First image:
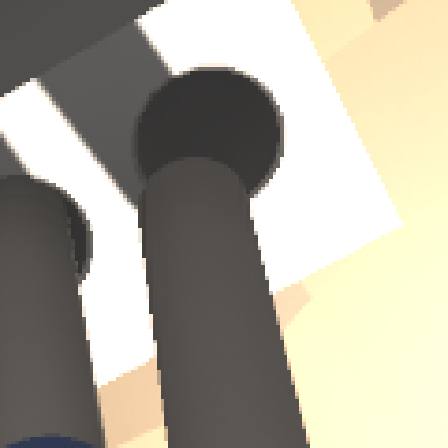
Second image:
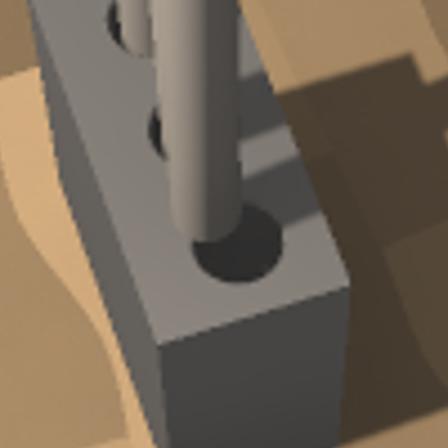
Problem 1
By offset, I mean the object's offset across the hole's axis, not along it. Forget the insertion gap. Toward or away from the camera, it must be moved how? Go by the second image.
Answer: Toward the camera
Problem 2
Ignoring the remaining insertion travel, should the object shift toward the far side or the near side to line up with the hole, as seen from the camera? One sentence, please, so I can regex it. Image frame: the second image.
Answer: It should shift toward the near side.
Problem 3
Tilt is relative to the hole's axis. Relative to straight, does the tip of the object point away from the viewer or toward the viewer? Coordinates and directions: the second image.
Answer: toward
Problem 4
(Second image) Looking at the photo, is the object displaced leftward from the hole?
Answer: Yes
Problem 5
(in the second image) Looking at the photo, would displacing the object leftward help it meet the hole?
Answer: No
